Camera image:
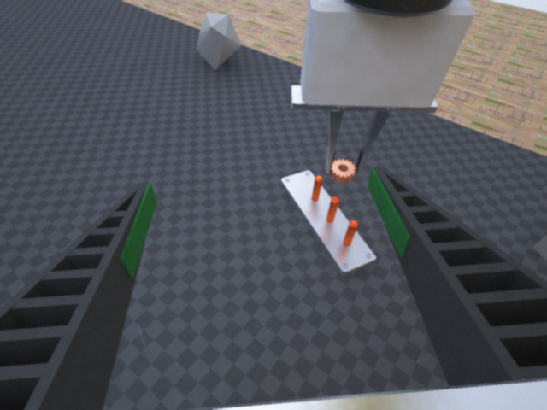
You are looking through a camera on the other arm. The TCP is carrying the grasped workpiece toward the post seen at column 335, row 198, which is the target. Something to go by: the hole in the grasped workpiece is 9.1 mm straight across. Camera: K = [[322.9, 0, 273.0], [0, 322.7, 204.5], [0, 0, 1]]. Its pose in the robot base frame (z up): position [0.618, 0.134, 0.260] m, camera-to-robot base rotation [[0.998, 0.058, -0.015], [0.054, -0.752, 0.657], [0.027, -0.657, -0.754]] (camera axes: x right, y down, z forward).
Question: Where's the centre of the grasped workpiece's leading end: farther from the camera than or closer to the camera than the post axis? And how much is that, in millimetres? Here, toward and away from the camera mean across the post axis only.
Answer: Farther, 13.4 mm
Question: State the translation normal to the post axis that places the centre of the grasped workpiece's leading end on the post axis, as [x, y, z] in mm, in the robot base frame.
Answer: [-3.3, -13.0, 0.0]
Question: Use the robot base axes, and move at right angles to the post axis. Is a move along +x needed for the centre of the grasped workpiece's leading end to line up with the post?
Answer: No
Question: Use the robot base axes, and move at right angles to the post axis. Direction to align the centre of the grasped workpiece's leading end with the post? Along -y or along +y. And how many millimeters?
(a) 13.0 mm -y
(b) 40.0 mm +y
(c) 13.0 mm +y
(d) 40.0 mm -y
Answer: a
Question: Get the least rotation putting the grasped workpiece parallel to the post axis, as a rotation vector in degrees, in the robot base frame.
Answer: [-3, 0, 0]
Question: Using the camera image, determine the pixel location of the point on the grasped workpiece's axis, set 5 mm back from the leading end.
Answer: (342, 170)
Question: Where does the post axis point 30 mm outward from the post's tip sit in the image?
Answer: (341, 174)
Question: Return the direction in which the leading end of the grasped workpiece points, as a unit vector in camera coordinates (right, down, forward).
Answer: [-0.02, 0.61, 0.79]
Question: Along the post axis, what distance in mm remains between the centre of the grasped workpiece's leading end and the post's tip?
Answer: 18.3 mm
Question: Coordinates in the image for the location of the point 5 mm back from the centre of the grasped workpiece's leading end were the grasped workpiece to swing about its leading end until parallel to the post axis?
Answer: (342, 170)
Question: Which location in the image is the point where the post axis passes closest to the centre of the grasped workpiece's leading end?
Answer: (339, 184)
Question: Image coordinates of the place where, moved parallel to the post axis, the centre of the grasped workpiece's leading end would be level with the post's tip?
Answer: (337, 188)
